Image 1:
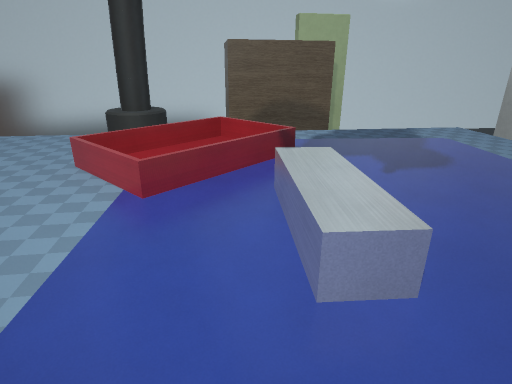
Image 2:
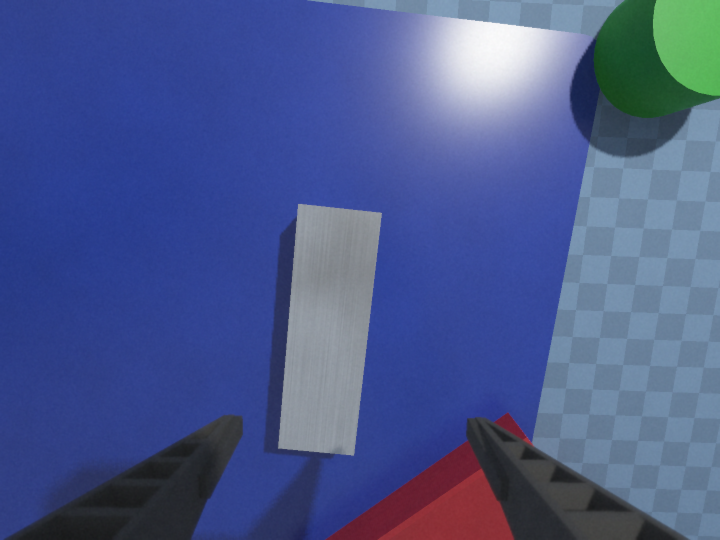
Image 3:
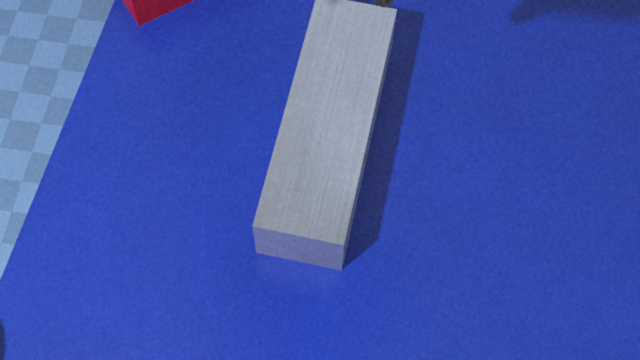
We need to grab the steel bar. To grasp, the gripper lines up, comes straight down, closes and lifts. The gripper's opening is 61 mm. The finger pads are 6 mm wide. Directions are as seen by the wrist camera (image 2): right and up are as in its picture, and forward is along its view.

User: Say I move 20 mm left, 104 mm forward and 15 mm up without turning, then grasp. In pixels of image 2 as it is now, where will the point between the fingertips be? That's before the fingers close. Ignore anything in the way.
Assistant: (320, 319)

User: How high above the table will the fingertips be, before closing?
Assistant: 14 mm

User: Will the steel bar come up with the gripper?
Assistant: Yes.
